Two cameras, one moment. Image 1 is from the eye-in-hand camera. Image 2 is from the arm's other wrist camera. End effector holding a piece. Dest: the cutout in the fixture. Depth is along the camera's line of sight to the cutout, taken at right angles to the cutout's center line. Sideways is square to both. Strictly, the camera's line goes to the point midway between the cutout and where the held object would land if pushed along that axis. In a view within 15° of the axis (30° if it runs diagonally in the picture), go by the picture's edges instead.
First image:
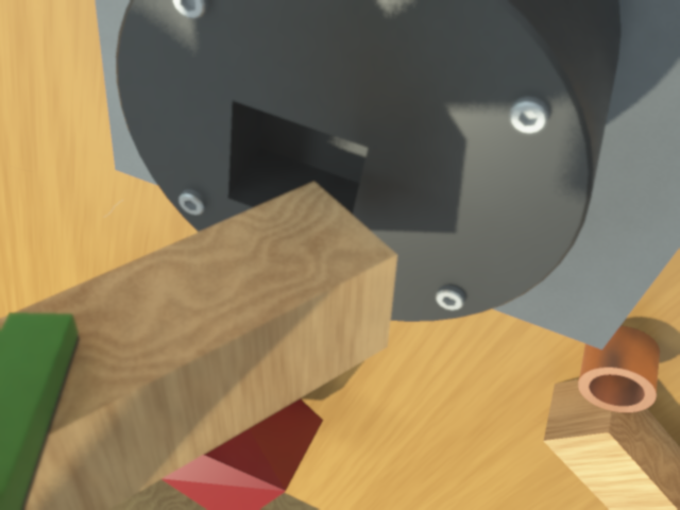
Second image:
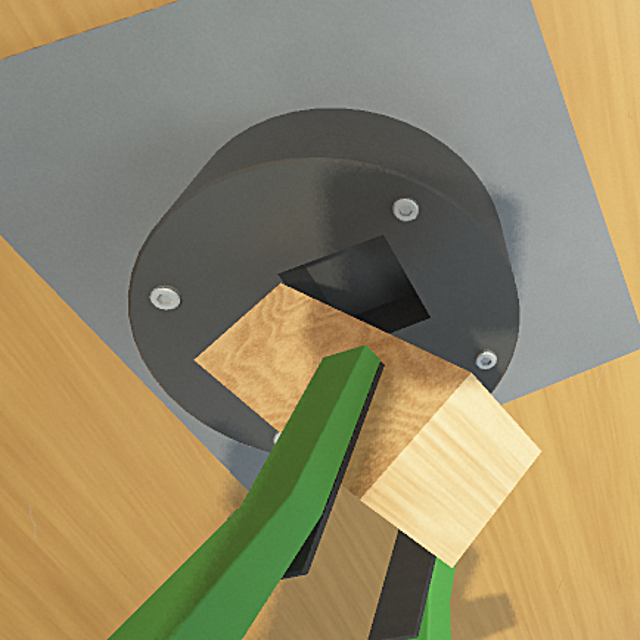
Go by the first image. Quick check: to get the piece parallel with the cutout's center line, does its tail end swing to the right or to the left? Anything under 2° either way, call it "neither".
Right
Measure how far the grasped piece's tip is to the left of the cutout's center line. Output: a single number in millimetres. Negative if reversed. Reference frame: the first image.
-17.8
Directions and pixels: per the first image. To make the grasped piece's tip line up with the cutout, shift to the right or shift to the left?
Left
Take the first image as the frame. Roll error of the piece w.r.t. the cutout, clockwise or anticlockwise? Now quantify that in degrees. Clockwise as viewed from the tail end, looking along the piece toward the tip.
Anticlockwise, 10°
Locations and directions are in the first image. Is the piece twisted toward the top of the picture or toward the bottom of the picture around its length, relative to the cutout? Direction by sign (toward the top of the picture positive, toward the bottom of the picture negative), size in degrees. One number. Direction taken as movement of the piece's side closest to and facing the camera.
10
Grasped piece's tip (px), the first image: [351, 265]
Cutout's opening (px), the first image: [292, 175]
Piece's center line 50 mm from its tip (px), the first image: [94, 395]
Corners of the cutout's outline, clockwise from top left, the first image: [232, 100], [367, 148], [346, 241], [227, 198]
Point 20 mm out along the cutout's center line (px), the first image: [251, 245]
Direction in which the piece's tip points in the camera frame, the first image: [0.80, -0.40, 0.45]
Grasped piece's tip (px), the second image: [277, 352]
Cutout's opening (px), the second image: [358, 297]
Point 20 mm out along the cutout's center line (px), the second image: [351, 339]
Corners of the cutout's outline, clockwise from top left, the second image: [277, 273], [383, 234], [430, 317], [334, 354]
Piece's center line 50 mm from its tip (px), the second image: [381, 420]
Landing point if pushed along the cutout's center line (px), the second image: [288, 318]
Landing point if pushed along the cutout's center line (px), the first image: [376, 210]
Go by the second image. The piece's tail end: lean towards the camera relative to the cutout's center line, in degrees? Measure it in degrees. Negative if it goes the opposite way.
24
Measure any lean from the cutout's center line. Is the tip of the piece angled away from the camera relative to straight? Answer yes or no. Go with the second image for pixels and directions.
yes
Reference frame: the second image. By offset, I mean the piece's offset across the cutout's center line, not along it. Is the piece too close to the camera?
No.
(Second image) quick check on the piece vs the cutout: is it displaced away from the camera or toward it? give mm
away from the camera, 10.3 mm
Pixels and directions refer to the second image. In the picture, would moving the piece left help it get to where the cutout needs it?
No
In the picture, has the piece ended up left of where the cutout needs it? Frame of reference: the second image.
Yes
